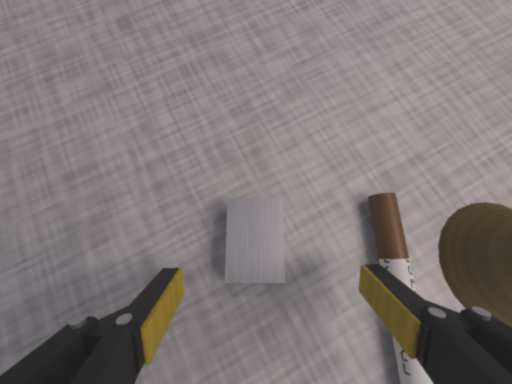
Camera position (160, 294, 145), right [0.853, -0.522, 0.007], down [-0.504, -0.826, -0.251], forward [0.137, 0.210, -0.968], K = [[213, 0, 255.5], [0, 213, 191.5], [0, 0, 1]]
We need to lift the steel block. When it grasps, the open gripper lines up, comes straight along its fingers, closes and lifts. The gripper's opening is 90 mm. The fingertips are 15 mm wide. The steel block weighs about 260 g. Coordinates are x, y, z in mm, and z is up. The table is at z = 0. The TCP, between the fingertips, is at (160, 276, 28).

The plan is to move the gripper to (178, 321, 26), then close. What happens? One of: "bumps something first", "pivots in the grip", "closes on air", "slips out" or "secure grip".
closes on air

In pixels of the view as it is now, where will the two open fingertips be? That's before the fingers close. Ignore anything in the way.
(178, 190) and (333, 188)

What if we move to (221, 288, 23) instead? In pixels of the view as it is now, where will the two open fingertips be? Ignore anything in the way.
(270, 202) and (423, 200)
